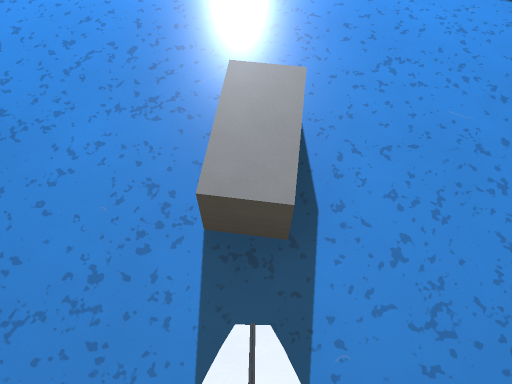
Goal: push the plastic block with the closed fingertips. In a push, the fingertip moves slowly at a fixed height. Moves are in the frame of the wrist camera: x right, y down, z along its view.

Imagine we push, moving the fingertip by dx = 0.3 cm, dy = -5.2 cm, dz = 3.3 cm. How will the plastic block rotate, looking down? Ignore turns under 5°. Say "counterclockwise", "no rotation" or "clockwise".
no rotation

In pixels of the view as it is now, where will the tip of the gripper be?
(259, 182)

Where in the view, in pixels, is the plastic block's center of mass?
(257, 145)

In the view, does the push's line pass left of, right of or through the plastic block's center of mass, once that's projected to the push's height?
Through it
